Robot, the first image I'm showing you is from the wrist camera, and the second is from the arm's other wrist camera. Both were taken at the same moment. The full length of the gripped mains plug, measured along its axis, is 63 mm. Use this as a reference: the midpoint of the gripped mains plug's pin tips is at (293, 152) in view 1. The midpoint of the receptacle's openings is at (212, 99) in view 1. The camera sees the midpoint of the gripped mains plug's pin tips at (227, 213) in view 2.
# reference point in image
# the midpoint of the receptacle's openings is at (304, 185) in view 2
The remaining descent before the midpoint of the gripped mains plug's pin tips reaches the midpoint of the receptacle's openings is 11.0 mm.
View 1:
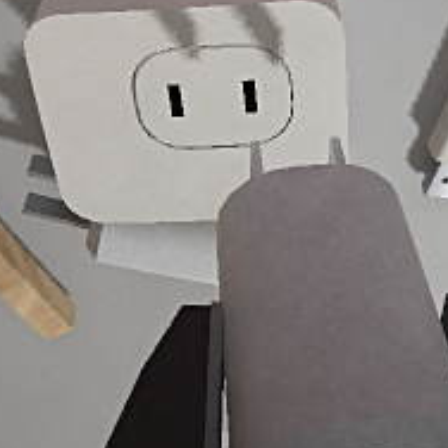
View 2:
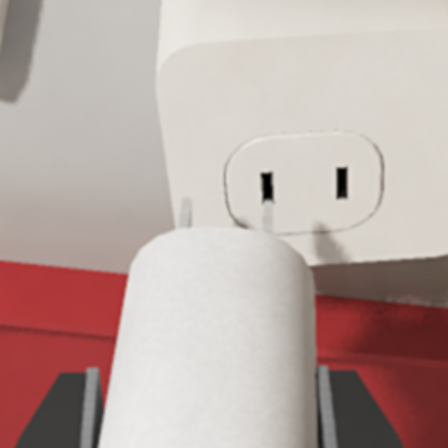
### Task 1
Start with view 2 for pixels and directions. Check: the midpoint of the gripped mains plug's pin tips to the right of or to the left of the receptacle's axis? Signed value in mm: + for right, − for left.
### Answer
-13.0

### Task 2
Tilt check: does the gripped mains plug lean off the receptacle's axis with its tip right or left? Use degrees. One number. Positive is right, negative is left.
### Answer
+4

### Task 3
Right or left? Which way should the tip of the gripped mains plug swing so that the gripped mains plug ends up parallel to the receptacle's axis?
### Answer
Left

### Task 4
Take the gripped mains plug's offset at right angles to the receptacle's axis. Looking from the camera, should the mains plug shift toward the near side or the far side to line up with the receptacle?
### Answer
Far side

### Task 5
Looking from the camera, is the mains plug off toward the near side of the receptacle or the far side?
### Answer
Near side

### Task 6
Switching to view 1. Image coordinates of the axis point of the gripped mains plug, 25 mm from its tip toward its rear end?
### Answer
(314, 262)

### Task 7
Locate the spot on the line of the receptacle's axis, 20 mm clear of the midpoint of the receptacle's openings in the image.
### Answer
(207, 174)

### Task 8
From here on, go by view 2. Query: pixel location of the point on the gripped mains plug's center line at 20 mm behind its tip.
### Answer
(220, 302)

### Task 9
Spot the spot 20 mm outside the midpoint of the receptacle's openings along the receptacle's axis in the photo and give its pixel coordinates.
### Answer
(315, 265)

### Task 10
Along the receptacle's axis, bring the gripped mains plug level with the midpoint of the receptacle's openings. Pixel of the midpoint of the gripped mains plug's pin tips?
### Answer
(226, 171)

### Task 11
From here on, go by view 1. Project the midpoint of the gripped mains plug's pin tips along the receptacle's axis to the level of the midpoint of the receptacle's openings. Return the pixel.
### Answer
(291, 113)

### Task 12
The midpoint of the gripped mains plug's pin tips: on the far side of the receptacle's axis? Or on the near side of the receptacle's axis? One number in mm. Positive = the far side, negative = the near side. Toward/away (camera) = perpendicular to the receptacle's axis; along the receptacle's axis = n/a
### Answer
+3.1
